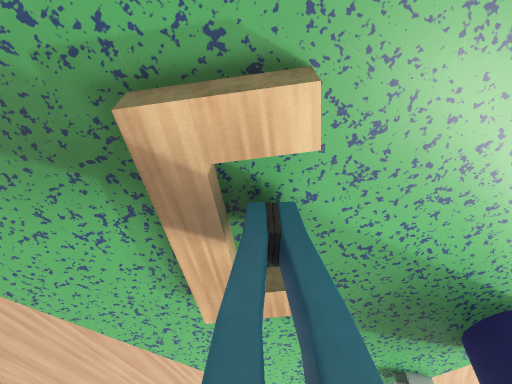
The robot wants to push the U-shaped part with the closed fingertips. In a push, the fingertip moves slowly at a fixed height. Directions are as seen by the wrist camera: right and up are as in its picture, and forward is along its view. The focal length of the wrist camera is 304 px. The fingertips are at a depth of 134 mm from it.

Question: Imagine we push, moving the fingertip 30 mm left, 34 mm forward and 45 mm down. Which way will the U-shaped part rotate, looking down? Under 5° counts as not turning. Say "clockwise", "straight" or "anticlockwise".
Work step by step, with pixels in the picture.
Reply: The push goes from [270, 220] to [213, 296].
In the picture, it goes mostly down.
The center of mass is at [228, 229].
The push's line passes right of the center of mass.
Pushing down, right of the center of mass, turns it clockwise.
Answer: clockwise

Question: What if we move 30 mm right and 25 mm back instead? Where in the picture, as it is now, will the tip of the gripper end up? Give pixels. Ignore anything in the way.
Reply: [356, 226]

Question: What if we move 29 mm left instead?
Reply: [206, 220]

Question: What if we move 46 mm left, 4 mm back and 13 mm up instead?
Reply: [163, 191]
